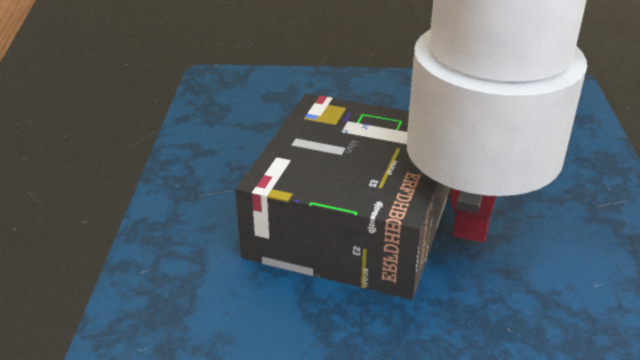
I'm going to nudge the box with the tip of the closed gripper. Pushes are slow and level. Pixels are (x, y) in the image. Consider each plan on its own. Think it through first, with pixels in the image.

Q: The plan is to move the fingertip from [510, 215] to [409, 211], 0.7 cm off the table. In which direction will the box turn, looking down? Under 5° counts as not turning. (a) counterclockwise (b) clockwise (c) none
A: Center of mass: [354, 186]
Looking along the push, its line passes 0.2 cm right of the center of mass.
That leaves almost no lever to turn it.
Answer: c

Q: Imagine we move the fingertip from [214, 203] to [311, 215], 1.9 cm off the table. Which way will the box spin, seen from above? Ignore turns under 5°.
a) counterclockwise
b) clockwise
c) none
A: Center of mass: [354, 186]
Looking along the push, its line passes 2.4 cm right of the center of mass.
Pushing on the right turns it counterclockwise.
Answer: a
